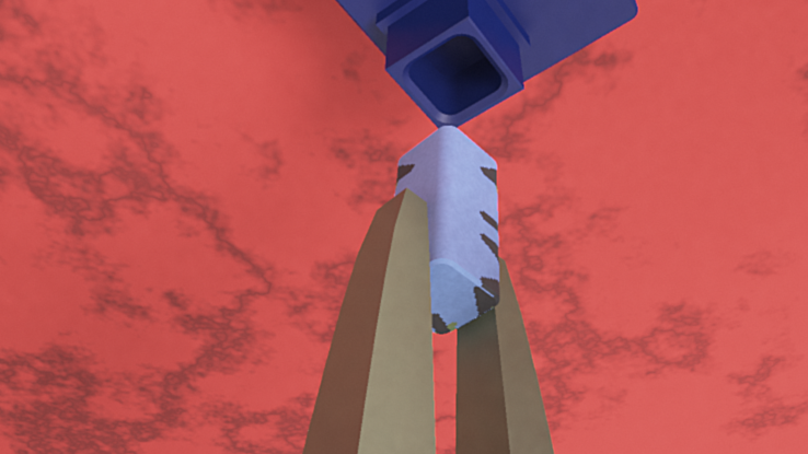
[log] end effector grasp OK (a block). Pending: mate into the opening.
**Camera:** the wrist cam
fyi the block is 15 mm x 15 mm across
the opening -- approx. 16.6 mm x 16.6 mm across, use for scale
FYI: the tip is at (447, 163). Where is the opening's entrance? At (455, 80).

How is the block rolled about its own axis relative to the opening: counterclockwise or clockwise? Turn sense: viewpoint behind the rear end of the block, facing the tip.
counterclockwise

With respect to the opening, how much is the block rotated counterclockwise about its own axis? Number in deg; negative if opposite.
+8

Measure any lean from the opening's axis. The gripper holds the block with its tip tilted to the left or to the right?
The tip is tilted to the right.
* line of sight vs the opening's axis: 34 deg
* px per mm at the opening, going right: 4.6
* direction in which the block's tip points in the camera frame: [0.02, -0.73, 0.69]
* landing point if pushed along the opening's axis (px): (446, 78)
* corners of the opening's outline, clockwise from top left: (402, 73), (465, 33), (508, 87), (446, 123)

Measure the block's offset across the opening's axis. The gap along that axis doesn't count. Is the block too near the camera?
Yes

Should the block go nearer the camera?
No
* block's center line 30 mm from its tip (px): (442, 278)
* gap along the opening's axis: 28.7 mm
